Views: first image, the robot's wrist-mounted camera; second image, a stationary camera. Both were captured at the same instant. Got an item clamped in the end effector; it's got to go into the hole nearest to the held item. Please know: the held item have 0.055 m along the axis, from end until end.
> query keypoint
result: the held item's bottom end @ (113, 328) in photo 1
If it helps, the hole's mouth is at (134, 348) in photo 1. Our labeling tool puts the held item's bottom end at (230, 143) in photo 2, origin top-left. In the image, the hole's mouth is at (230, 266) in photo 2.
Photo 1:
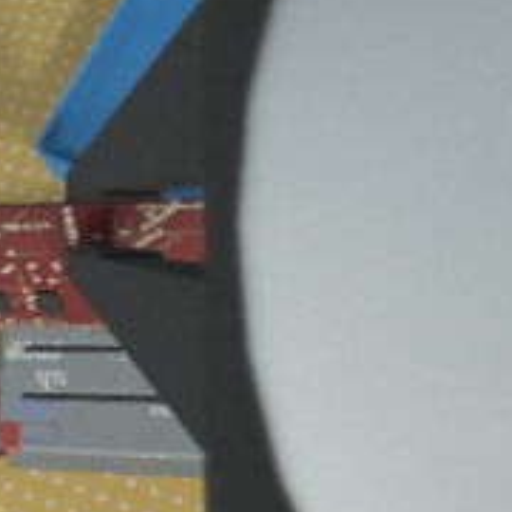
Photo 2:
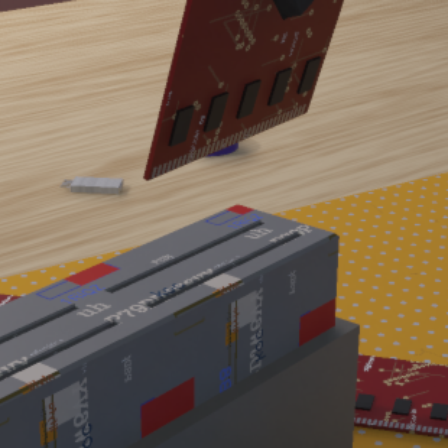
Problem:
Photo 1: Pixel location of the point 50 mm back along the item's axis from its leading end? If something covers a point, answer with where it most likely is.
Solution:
(86, 216)

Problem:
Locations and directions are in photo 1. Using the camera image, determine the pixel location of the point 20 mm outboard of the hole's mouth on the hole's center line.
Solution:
(124, 338)

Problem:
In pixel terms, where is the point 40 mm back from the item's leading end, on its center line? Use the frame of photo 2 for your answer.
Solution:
(267, 16)

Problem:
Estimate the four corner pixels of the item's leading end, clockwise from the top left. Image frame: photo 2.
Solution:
(146, 177), (300, 111), (304, 114), (150, 180)

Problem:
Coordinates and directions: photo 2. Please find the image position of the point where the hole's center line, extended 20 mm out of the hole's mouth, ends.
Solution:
(230, 202)

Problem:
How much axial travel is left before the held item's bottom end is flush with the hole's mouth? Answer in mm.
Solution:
37.4 mm

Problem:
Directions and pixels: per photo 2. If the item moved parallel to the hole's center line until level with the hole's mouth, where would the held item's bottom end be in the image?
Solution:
(229, 266)

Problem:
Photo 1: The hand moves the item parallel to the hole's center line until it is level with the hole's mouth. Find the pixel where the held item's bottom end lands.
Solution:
(134, 348)

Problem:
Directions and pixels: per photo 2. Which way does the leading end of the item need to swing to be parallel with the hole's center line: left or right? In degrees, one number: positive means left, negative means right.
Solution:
-14

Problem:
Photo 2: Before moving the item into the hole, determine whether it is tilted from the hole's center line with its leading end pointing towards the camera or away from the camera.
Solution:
away

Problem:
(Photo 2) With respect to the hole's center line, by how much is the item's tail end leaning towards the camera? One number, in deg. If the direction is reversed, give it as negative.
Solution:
14

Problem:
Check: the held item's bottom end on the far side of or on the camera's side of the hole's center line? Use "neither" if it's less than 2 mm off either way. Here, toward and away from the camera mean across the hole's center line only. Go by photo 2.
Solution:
neither

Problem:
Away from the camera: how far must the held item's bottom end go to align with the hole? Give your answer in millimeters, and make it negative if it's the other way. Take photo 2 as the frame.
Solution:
-0.1
